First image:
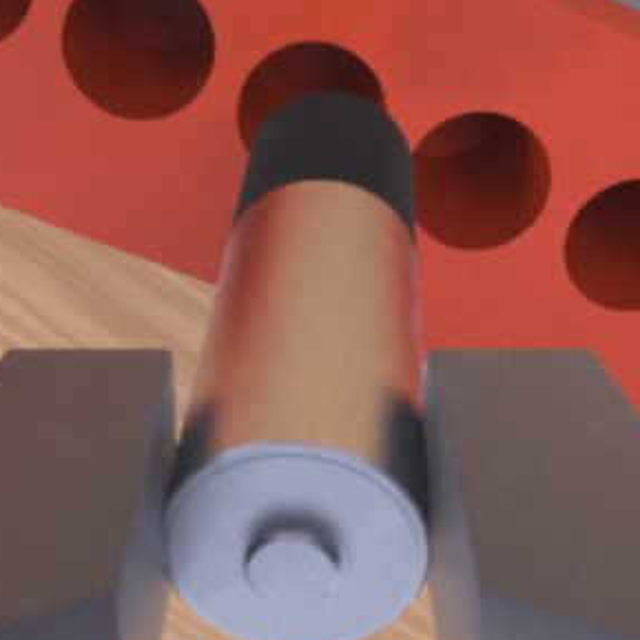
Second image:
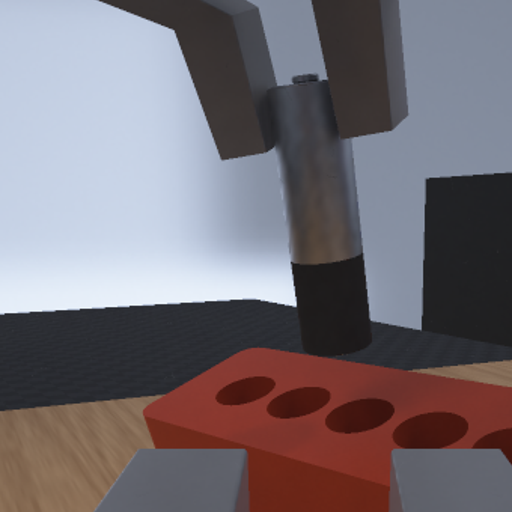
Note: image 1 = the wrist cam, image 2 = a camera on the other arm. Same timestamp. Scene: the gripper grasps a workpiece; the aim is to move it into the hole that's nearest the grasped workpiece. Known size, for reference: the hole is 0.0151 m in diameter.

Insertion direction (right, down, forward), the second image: [0.21, 0.87, 0.44]
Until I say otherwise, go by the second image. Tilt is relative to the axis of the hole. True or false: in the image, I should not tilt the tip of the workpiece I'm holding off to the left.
True
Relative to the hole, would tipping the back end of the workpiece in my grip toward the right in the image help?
No
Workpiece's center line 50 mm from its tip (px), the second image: [305, 82]
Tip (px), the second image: [337, 345]
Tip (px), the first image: [330, 167]
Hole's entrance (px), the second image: [359, 415]
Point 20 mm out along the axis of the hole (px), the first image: [314, 179]
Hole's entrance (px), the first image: [311, 115]
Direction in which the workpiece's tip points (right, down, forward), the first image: [0.06, -0.49, 0.87]
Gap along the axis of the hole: 16.4 mm
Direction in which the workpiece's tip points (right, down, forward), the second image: [0.12, 0.92, 0.38]
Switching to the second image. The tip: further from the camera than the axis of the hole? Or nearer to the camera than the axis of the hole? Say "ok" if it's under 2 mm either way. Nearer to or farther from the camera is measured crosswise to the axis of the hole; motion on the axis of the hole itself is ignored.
ok
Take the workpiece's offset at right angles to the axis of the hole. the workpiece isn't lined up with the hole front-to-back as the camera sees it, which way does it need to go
forward, toward the camera
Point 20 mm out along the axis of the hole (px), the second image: [340, 328]
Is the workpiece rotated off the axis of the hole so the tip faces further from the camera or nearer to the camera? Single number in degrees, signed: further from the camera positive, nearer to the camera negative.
-4
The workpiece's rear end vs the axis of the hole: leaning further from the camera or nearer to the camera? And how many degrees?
Further, 4°
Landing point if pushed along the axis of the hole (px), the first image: [326, 116]
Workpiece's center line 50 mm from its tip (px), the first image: [292, 556]
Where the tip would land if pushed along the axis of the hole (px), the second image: [353, 415]
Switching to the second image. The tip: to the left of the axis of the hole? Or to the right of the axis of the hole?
Left
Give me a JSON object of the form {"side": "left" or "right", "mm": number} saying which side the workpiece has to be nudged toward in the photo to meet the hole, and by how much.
{"side": "right", "mm": 1.3}
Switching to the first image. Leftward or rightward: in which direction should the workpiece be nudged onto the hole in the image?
Leftward
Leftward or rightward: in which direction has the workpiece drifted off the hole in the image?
Rightward
